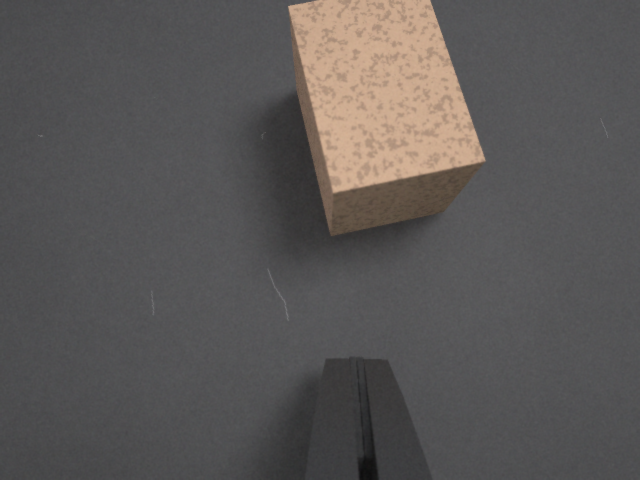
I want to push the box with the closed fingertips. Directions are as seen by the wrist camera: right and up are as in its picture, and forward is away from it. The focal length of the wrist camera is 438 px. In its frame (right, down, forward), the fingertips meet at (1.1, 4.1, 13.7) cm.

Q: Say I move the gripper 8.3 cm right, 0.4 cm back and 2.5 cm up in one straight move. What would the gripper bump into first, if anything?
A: Nothing
